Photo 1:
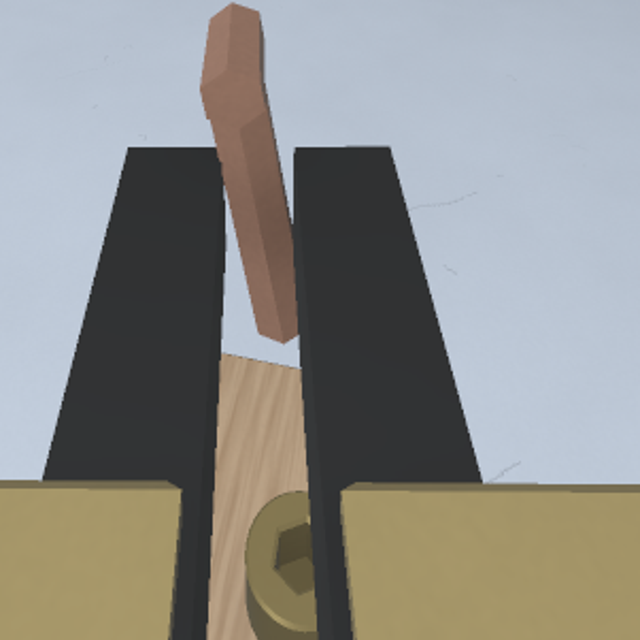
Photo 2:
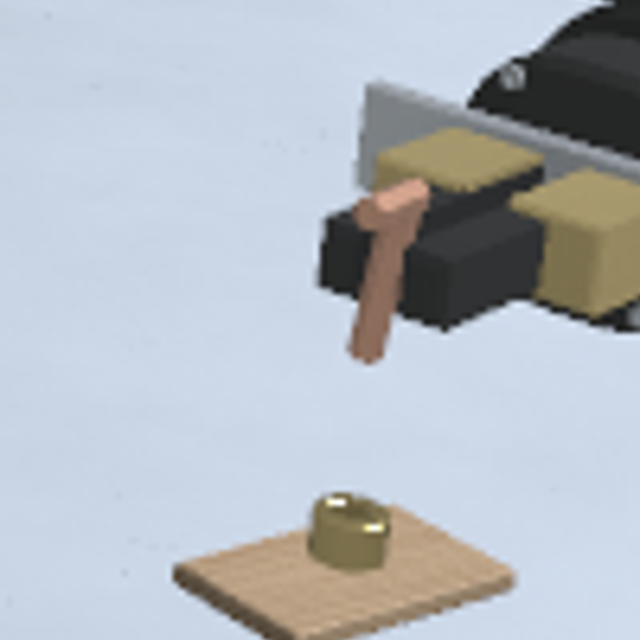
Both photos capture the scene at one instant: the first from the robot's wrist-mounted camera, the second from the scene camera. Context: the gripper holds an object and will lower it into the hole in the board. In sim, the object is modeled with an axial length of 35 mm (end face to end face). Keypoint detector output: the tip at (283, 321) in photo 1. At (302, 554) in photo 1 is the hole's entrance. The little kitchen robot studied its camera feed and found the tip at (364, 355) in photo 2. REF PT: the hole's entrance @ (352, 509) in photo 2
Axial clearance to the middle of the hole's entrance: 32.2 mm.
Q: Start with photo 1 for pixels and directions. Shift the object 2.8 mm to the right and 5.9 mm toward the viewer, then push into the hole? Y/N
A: No. Swing the object's upper end 9° to the right, pivoting on its tip. Turn it 12° clockwise, as seen from its upper end. Then make that move, and push it straight in.
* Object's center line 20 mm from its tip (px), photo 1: (253, 177)
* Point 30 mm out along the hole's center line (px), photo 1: (307, 387)
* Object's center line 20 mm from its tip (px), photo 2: (389, 257)
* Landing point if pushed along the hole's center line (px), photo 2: (343, 523)
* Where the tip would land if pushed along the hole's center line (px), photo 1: (281, 497)
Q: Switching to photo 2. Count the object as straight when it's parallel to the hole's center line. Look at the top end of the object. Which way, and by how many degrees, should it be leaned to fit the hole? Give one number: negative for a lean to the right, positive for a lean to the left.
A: +7°
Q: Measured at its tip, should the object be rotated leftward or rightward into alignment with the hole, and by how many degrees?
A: Rightward, 7°
